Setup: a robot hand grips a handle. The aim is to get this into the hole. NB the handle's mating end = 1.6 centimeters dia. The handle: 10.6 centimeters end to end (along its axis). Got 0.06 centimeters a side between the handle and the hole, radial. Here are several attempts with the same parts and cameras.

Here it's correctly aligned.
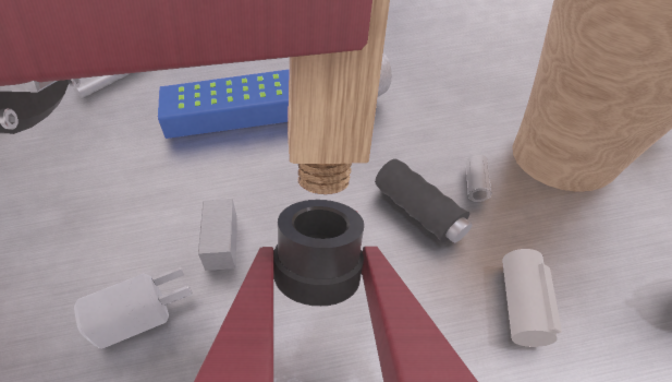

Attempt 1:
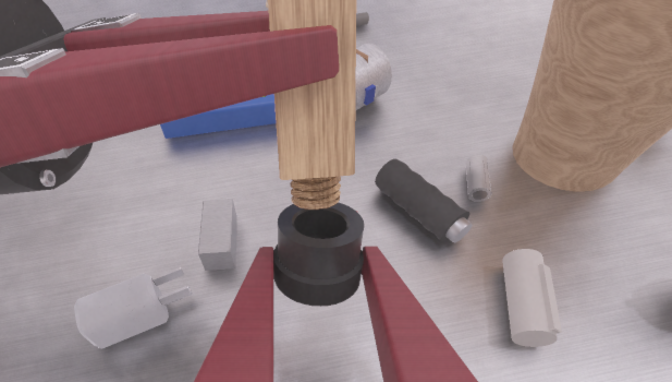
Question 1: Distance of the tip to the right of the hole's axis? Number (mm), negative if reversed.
-2.0

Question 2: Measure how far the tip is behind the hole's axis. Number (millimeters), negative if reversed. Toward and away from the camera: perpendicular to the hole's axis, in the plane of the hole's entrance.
2.0

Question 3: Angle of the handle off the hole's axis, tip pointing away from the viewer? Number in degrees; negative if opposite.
-7
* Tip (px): [315, 199]
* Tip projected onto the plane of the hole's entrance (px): [314, 217]
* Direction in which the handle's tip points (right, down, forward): [0.07, 0.84, 0.53]

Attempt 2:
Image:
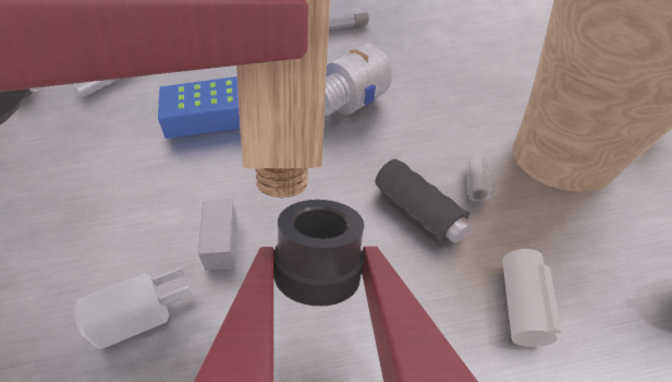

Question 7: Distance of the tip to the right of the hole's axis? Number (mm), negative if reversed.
-12.5

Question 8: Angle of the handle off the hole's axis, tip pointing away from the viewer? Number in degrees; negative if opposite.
2
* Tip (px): [282, 185]
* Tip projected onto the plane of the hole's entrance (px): [282, 221]
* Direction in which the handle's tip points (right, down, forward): [0.01, 0.76, 0.65]

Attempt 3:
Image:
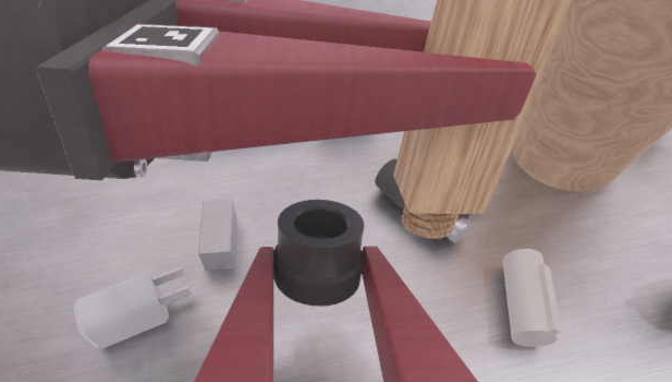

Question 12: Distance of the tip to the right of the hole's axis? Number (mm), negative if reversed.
32.6

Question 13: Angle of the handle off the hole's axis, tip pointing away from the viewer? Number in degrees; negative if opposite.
2
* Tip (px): [426, 223]
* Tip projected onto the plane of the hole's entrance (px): [424, 232]
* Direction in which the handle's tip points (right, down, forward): [-0.02, 0.74, 0.67]

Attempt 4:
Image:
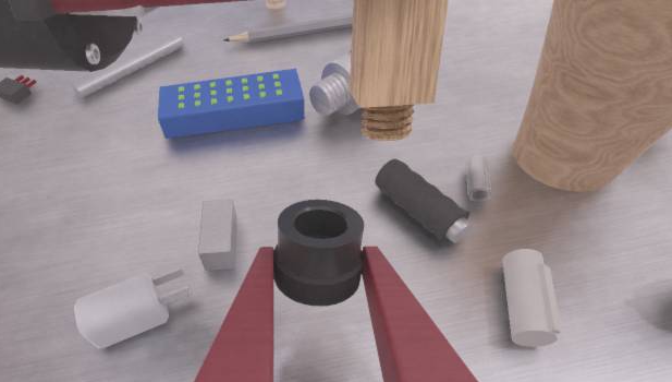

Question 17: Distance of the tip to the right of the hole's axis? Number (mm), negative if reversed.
17.3

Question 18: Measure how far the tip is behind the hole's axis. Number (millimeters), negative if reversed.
19.3

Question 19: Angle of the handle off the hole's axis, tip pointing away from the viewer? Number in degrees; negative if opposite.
-3
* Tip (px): [385, 132]
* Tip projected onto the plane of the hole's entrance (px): [375, 196]
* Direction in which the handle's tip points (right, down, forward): [0.06, 0.81, 0.59]

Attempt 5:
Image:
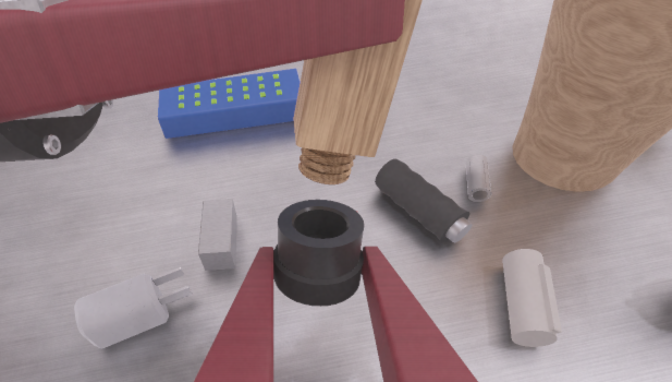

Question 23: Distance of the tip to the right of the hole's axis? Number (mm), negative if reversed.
-0.2

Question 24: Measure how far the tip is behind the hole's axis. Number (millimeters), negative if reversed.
-0.2
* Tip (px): [323, 172]
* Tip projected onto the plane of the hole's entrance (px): [320, 221]
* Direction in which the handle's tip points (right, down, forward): [-0.15, 0.76, 0.63]

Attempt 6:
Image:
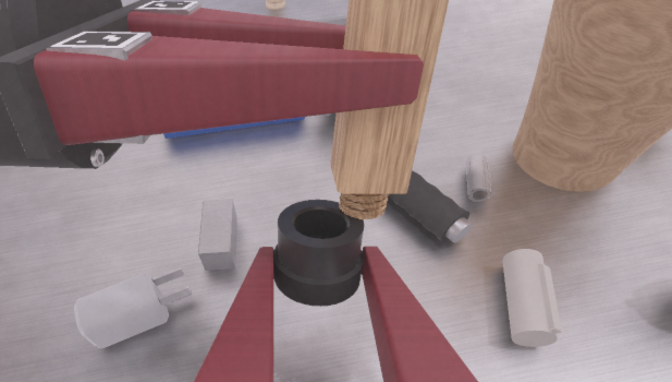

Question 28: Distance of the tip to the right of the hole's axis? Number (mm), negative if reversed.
13.0

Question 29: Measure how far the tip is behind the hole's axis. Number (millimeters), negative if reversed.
10.1

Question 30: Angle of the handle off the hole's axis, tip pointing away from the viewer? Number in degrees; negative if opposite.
-1
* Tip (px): [361, 208]
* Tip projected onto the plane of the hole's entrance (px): [361, 208]
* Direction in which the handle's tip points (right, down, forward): [-0.02, 0.78, 0.62]

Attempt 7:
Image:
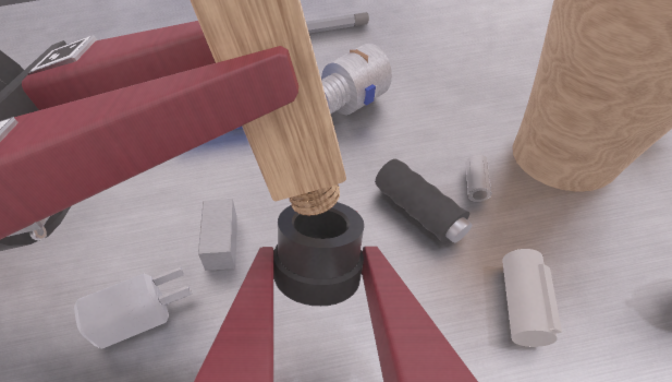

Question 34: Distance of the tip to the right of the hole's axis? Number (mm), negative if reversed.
-1.9

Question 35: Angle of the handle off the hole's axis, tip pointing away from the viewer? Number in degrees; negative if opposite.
10
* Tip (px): [316, 199]
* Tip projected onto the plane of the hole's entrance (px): [314, 221]
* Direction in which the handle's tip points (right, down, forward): [0.31, 0.65, 0.70]
